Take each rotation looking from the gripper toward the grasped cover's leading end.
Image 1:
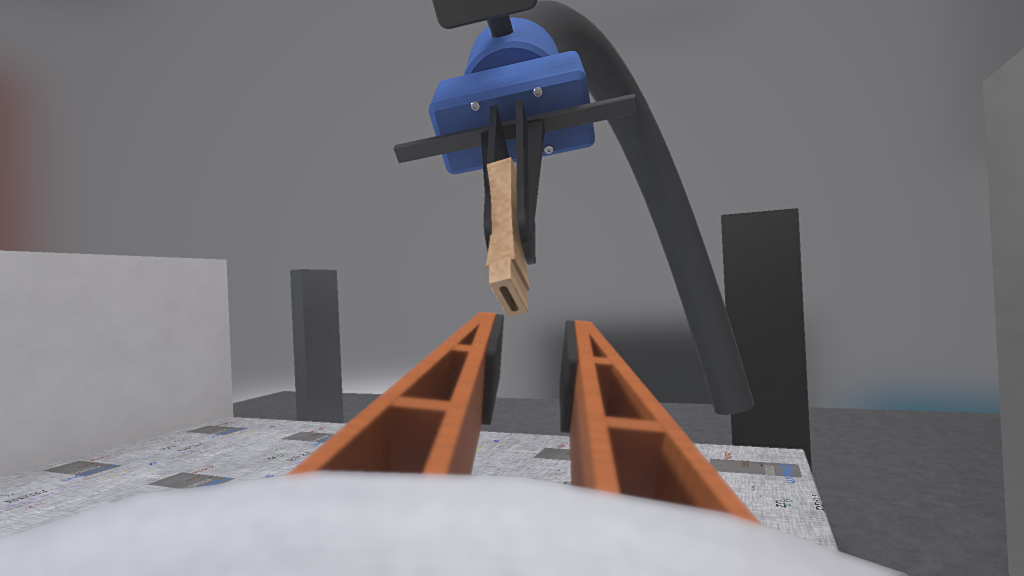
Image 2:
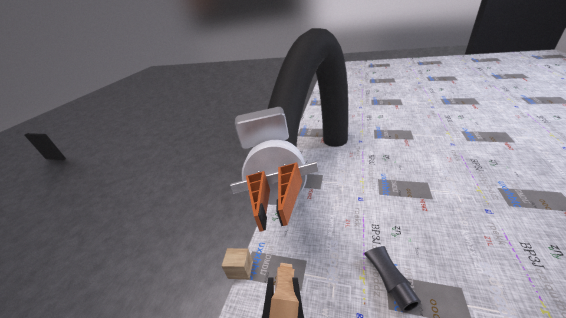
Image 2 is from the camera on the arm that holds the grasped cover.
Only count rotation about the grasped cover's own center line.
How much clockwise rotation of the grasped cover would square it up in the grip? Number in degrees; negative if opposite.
-7
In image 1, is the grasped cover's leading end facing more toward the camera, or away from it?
Toward
